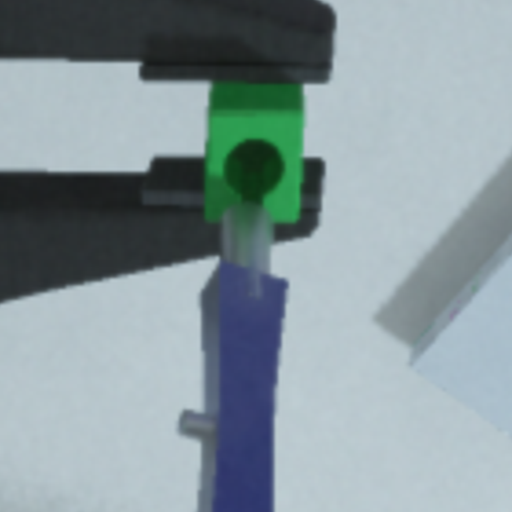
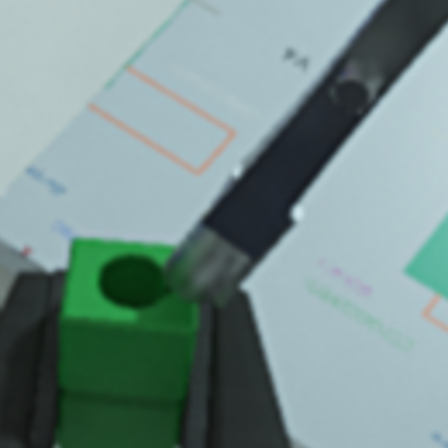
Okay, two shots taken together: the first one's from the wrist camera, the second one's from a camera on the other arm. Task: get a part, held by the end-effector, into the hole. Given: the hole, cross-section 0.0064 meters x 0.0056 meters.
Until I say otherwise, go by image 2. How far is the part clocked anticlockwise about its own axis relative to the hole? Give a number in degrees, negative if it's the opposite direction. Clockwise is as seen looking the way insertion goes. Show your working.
Across its tip, its midline runs from [160, 258] to [220, 300]
Matched to the hole, that would run from [157, 267] to [222, 291]
So it's rolled about 22° clockwise
=> -22

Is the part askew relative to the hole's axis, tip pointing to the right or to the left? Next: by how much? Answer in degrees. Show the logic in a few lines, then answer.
Tip at [190, 279]
20 mm back along its center line: [329, 110]
If it were straight, that would be at [218, 86]
The difference has a component of 115.2 px to the right
At about 15.28 px/mm, that's 115.2 / 15.28 = 7.5 mm
Its rear end leans asin(7.5 / 20) = 22° that way, so its tip points to the left
=> Left, 22°
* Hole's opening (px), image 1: [253, 168]
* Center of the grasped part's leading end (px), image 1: [246, 220]
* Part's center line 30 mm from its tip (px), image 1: [236, 478]
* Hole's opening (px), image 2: [132, 280]
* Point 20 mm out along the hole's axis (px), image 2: [149, 92]
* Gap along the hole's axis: 1.3 mm
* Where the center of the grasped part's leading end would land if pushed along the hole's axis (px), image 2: [188, 289]
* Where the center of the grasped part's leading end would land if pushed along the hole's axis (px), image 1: [246, 214]
